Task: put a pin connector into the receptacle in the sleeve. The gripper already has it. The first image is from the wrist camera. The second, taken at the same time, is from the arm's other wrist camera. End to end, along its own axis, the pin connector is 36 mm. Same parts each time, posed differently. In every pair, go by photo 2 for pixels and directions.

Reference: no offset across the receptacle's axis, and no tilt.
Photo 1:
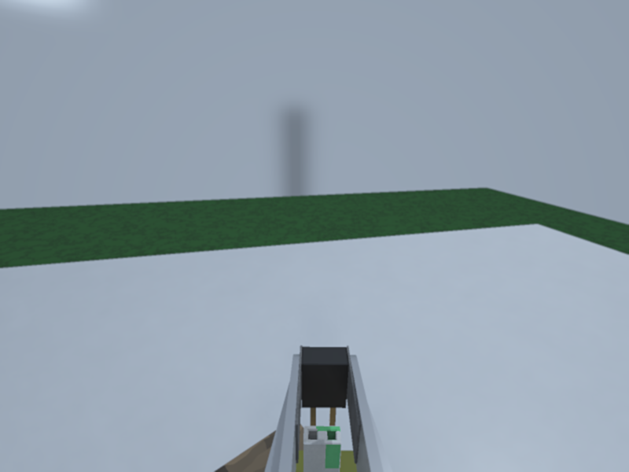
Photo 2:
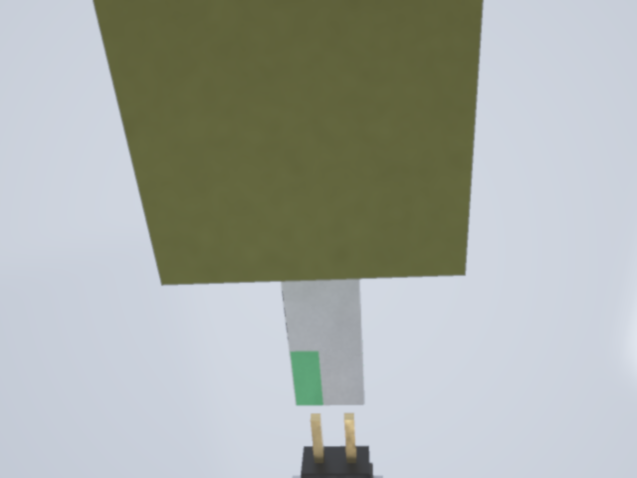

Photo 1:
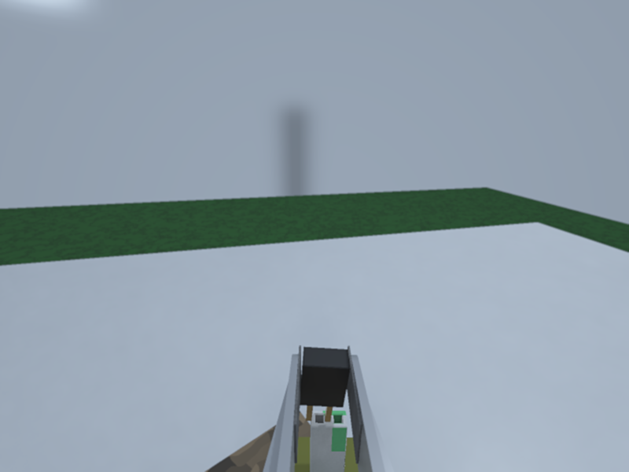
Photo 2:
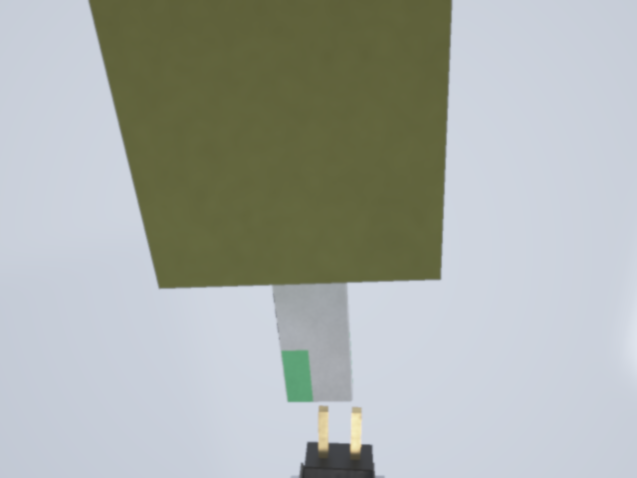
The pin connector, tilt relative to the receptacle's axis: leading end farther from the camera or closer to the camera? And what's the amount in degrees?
4 degrees farther
